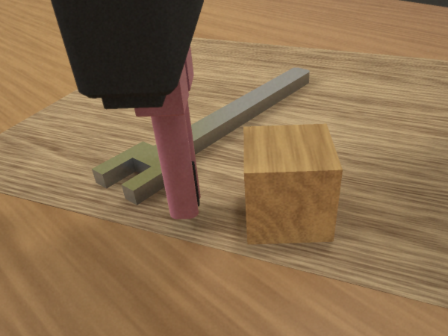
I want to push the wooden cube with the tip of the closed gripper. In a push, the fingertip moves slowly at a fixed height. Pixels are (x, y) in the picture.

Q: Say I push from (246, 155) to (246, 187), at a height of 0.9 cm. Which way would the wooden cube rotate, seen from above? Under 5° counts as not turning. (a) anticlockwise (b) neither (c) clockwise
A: a
